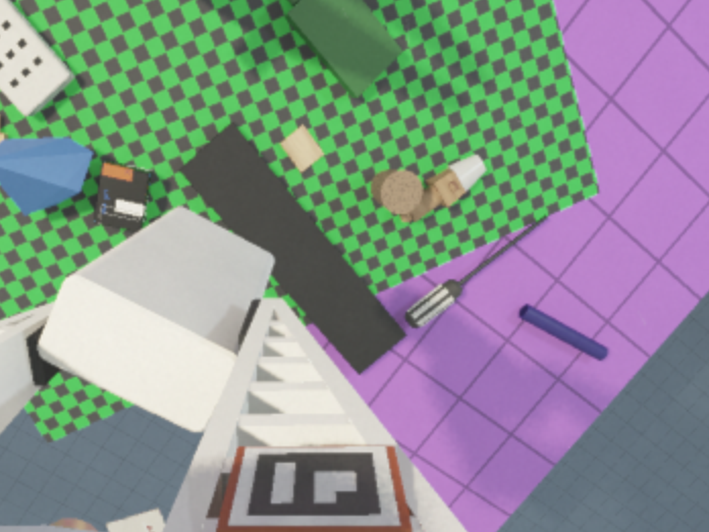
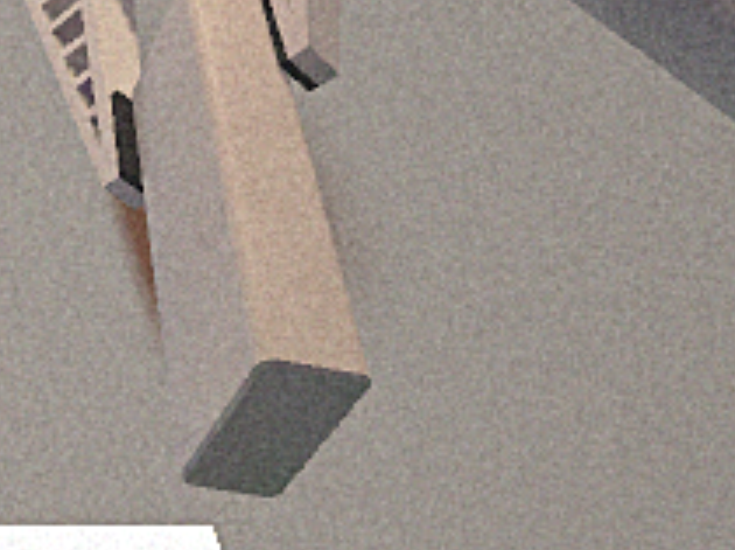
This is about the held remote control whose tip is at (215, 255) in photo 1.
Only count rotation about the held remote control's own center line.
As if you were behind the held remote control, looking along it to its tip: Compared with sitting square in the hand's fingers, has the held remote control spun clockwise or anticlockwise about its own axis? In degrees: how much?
clockwise, 29 degrees

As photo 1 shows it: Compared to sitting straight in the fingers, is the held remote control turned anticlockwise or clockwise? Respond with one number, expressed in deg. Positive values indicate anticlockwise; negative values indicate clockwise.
-29

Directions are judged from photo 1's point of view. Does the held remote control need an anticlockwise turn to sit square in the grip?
yes

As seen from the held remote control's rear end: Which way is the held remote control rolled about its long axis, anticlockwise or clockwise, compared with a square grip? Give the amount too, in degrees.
clockwise, 29 degrees
